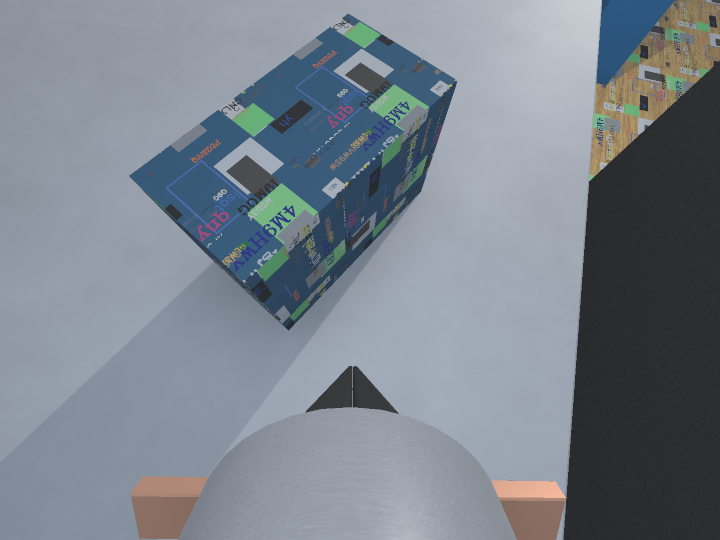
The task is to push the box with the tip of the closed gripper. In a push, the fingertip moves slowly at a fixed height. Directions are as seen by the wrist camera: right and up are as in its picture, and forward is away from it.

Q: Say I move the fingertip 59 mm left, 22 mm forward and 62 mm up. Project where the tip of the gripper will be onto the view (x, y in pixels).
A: (240, 240)

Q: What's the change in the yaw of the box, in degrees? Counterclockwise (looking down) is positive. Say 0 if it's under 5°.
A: -25

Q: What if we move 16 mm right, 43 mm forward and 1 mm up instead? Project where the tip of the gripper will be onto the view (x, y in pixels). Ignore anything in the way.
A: (381, 348)

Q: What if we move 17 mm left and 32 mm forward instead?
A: (323, 354)

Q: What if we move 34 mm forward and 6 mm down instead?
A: (354, 363)

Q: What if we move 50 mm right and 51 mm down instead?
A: (463, 484)
